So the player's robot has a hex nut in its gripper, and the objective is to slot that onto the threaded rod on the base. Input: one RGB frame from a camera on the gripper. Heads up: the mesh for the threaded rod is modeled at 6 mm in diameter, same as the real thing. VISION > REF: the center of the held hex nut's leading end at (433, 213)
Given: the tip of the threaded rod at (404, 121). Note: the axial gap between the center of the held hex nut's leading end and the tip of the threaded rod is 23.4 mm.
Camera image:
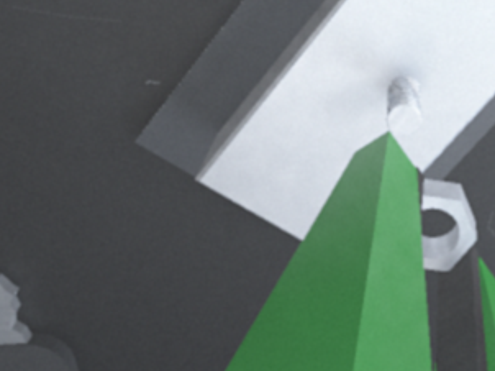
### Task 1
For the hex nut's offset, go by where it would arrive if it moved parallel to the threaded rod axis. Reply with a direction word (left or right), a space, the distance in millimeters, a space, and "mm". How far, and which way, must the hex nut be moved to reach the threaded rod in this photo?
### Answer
left 3.8 mm
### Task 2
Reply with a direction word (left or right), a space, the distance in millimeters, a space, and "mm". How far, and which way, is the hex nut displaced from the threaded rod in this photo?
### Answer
right 3.8 mm
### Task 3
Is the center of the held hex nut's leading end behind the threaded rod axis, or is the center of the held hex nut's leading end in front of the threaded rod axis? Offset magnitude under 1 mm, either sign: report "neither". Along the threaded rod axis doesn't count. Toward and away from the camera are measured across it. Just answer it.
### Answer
neither
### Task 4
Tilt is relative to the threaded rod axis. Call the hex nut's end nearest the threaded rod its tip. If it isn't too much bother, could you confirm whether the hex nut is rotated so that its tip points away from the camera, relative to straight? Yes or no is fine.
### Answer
Yes
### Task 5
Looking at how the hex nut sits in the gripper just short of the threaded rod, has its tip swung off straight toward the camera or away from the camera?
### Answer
Its tip has swung 10° away from the camera.
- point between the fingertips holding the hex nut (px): (431, 218)
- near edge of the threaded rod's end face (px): (403, 105)
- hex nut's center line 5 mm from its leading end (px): (432, 233)
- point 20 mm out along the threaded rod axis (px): (404, 196)
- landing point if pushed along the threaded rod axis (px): (427, 123)
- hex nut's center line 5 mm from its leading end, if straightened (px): (434, 239)
